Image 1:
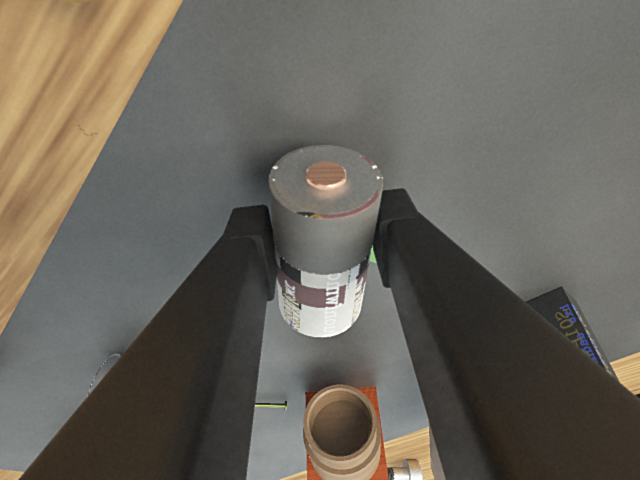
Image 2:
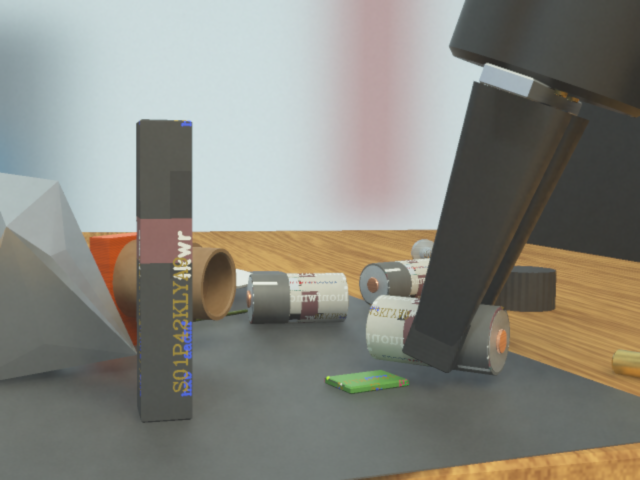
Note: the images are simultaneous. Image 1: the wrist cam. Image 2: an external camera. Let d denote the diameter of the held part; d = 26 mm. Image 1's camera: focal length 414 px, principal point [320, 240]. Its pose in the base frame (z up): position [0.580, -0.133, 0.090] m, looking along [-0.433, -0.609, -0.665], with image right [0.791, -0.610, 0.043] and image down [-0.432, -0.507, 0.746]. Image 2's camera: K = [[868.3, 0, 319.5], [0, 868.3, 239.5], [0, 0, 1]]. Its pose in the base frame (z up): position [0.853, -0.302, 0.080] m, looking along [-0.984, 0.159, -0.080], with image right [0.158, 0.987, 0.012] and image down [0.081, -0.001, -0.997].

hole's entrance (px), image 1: [339, 420]
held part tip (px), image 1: [320, 300]
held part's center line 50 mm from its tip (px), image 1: [326, 177]
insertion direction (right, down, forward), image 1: [0.10, 0.66, 0.75]
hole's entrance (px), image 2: [219, 284]
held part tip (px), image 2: [379, 327]
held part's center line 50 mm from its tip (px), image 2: [499, 341]
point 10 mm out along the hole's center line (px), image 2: [239, 285]
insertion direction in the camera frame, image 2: [-0.92, -0.04, 0.39]
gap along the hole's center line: 73.5 mm
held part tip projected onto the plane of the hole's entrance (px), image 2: [220, 313]
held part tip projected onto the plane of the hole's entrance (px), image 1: [336, 390]
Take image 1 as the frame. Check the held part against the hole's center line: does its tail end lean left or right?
right
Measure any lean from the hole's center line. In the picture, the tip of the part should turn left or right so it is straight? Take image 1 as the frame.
right
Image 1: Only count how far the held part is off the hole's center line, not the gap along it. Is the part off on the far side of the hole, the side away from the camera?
Yes
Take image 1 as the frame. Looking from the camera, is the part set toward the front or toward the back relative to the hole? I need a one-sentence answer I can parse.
It is set toward the back.
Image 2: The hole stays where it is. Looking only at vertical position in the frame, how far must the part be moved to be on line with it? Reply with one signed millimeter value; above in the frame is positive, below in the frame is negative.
+12.6 mm
